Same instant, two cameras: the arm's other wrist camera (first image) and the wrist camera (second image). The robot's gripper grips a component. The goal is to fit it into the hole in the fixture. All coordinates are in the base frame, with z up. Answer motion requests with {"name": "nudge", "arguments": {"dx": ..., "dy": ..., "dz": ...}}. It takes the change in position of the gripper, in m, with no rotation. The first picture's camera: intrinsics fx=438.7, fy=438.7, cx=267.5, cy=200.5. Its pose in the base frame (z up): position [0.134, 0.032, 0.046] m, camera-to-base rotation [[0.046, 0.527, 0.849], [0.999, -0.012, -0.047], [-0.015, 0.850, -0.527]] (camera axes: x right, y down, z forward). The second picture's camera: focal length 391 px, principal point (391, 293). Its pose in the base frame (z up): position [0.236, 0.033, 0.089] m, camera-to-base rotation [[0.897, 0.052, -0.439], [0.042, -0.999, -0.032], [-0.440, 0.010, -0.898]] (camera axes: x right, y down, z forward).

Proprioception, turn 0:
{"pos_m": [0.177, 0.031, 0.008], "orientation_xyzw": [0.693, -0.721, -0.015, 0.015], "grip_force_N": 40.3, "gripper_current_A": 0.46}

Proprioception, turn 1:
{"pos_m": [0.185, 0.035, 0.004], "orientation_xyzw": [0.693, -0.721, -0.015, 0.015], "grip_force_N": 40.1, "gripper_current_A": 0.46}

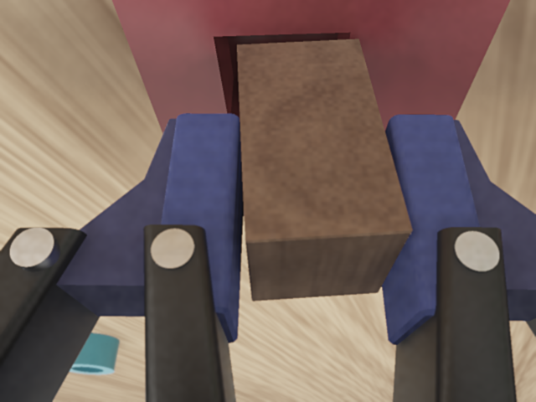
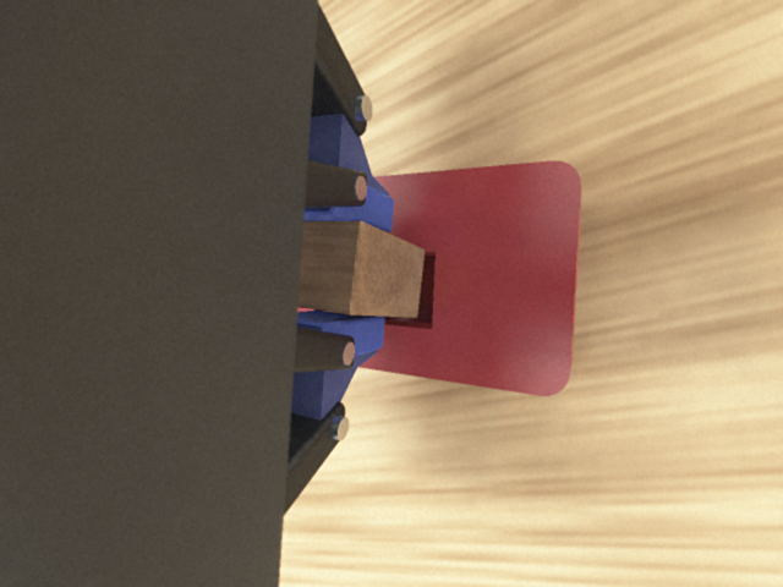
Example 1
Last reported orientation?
[0.693, -0.721, -0.015, 0.015]
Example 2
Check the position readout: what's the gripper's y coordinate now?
0.035 m
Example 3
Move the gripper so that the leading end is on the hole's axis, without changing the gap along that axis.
{"name": "nudge", "arguments": {"dx": 0.002, "dy": -0.002, "dz": 0.000}}
